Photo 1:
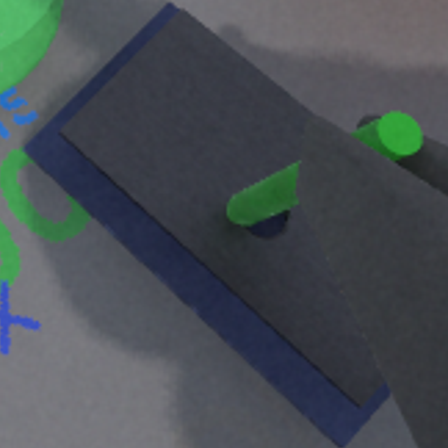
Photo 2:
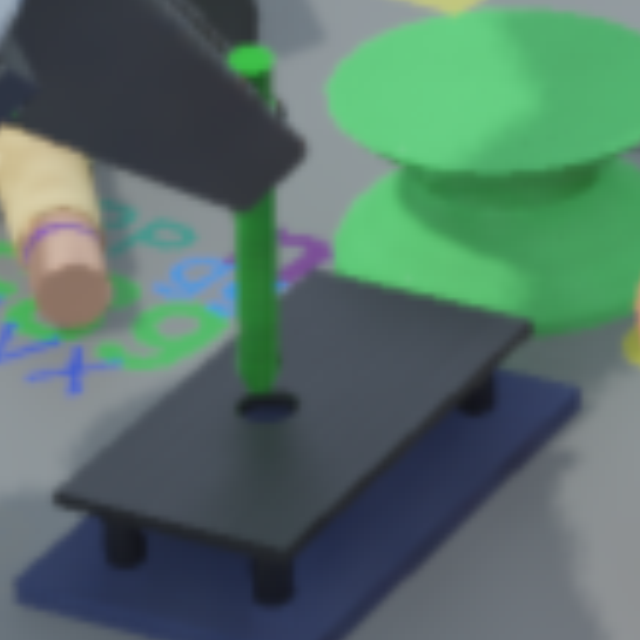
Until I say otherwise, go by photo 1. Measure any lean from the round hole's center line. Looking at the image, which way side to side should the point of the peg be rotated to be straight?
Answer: Right
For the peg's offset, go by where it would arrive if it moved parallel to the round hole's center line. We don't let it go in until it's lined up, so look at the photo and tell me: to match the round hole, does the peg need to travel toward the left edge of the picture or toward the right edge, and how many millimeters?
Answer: Toward the right edge, 4 mm
